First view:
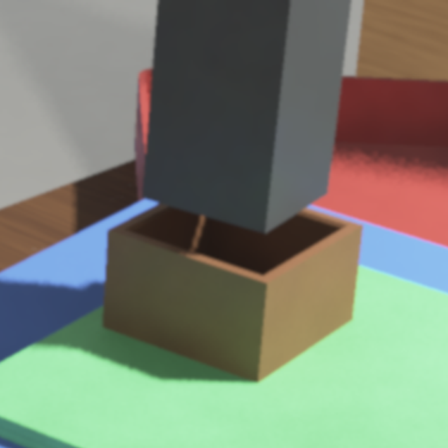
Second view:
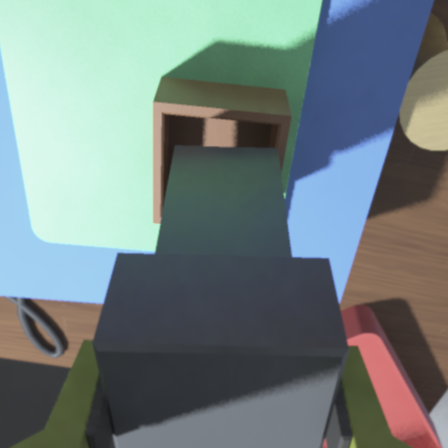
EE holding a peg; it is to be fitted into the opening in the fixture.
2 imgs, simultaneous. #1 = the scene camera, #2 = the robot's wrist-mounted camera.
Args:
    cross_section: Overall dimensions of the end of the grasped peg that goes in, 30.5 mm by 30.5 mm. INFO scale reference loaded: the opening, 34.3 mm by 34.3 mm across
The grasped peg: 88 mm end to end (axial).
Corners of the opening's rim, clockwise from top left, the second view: (164, 114), (278, 125), (262, 224), (162, 215)
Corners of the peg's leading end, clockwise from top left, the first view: (141, 198), (208, 161), (327, 193), (265, 233)
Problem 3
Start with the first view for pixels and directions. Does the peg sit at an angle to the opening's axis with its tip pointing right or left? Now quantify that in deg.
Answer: Left, 1.0 degrees
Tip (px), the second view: (225, 192)
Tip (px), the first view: (235, 195)
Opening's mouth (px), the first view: (237, 227)
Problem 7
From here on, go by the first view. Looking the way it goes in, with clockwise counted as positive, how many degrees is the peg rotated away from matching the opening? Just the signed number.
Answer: -4.2
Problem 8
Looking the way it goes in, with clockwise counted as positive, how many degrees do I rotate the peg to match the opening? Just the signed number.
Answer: +4.2
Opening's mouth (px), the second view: (217, 173)
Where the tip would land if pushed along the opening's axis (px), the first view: (233, 218)
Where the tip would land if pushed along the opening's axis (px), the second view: (225, 184)
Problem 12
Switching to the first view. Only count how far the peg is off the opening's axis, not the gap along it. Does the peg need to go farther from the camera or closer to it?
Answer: Closer to the camera, by 5 mm.
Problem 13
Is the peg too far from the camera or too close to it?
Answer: Too far from the camera, by 5 mm.
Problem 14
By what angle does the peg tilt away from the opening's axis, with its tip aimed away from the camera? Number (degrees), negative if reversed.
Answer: -1.6
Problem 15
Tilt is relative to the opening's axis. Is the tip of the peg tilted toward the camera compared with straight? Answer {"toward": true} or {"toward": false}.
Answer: {"toward": true}
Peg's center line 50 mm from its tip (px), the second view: (222, 295)
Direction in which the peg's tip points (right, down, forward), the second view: [0.01, -0.69, 0.73]
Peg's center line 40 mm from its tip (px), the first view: (253, 19)
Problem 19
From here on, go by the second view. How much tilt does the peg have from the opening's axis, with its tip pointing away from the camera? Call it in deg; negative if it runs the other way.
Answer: -1.8
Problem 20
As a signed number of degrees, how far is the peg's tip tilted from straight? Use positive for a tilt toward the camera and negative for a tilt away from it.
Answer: +1.8°
